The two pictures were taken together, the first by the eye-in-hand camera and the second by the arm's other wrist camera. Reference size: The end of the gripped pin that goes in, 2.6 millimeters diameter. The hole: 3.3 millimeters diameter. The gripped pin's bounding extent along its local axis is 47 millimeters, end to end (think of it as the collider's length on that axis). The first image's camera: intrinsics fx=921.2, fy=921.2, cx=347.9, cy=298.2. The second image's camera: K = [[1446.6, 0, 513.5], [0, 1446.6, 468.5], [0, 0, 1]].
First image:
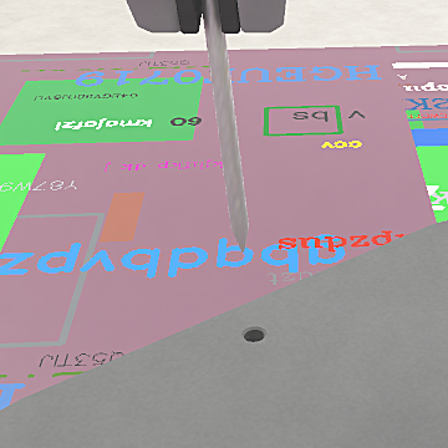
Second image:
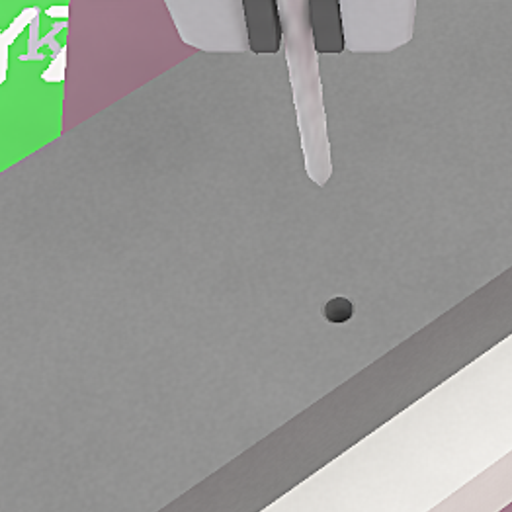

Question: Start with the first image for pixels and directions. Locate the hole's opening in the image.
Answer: (254, 334)
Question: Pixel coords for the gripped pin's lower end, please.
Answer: (242, 251)
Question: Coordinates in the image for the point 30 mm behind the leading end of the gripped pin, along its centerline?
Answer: (216, 40)
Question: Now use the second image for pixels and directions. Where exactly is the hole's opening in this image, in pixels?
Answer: (338, 308)
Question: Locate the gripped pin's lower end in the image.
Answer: (321, 185)
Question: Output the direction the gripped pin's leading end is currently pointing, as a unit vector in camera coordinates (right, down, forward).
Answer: [-0.07, 0.21, 0.98]
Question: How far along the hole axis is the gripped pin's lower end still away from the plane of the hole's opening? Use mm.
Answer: 19 mm
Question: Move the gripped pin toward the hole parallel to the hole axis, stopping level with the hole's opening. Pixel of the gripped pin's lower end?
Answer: (341, 272)
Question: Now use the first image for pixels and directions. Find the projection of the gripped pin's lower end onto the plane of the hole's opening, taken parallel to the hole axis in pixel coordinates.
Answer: (250, 352)
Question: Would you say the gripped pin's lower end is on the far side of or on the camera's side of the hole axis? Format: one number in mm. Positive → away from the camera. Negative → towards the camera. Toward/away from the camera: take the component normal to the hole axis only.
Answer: -5
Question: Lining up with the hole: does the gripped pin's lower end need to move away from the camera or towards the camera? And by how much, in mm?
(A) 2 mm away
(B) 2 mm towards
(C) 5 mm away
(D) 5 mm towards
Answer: C
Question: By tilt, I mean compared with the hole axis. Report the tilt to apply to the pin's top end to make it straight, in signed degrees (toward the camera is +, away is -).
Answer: +10°
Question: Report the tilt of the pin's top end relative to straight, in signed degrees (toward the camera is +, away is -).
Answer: -10°
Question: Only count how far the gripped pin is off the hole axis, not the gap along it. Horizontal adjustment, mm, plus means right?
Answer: 1 mm
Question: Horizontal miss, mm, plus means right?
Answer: -1 mm
